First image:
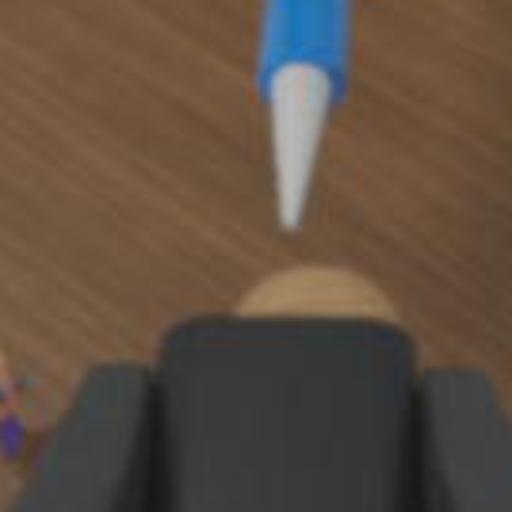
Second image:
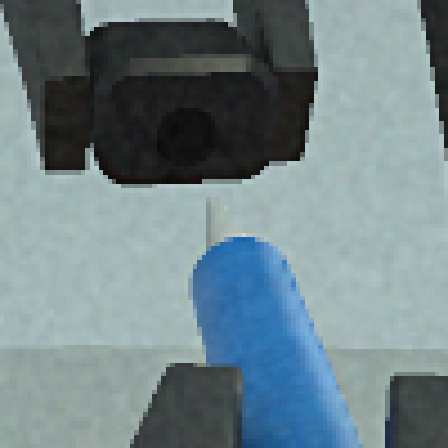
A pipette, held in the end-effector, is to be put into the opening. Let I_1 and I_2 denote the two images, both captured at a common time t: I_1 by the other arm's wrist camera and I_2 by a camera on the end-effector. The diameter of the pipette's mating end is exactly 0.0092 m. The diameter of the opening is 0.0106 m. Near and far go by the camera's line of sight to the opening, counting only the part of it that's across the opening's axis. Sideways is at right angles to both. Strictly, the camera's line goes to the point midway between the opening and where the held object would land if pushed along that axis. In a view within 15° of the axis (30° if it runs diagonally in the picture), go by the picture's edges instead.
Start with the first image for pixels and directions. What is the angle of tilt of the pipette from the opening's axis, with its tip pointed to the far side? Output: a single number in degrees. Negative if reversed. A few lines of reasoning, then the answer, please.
Tip at (289, 226)
50 mm back along its center line: (305, 21)
If it were straight, that would be at (290, 16)
The difference has a component of 4.2 px to the far side
At about 4.73 px/mm, that's 4.2 / 4.73 = 0.9 mm
Its rear end leans asin(0.9 / 50) = 1° that way, so its tip points to the near side
So: -1
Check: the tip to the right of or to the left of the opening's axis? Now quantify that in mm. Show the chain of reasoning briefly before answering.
Tip at (289, 226), opening at (287, 372)
Gap along the axis ≈ 27.5 mm
Pushed straight in, it lands at (287, 382)
Its miss has a component of 0.2 px right
Scale that way ≈ 7.99 px/mm
Offset = 0.2 / 7.99 = 0.0 mm
So: 0.0 mm
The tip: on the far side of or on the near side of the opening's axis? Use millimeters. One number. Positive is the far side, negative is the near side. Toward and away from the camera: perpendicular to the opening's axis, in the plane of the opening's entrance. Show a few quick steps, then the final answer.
The first image: tip at (289, 226), opening at (287, 372)
The second image: tip at (213, 200), opening at (187, 137)
Let g be the gap along the axis, d the offset away from the first image's camera, and s the offset to the right in the first image
s ≈ 0.0 mm
In the first image it looks 20.4 mm out along the axis: 0.79 g - 0.61 d = 20.4
In the second image it looks 10.4 mm out along the axis: 0.31 g + 0.85 d - 0.42 s = 10.4
Solving: g = 27.5 mm, d = 2.2 mm
So: 2.2
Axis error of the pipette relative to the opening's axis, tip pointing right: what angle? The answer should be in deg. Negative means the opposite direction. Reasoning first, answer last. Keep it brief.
Tip at (289, 226)
50 mm back along its center line: (305, 21)
If it were straight, that would be at (290, 16)
The difference has a component of 14.8 px right
At about 6.03 px/mm, that's 14.8 / 6.03 = 2.5 mm
Its rear end leans asin(2.5 / 50) = 3° that way, so its tip points left
So: -3
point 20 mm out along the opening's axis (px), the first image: (289, 255)
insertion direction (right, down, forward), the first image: [-0.03, 0.87, -0.49]
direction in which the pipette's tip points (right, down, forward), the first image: [-0.08, 0.86, -0.50]
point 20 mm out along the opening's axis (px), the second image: (205, 172)
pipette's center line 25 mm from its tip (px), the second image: (233, 262)
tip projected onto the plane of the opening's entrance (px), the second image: (186, 149)
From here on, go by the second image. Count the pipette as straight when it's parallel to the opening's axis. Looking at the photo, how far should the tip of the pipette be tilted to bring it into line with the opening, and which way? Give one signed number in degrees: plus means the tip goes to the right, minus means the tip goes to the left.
-3°
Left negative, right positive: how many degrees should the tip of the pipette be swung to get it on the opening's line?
-3°
